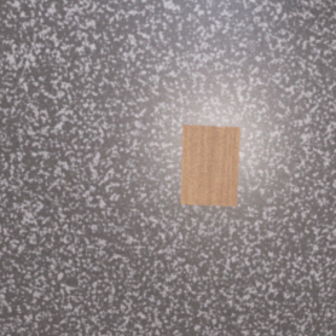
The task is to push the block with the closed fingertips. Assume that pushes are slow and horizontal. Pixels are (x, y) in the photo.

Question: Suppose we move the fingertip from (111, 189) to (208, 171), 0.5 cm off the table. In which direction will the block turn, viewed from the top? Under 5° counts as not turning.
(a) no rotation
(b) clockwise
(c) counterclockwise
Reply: c
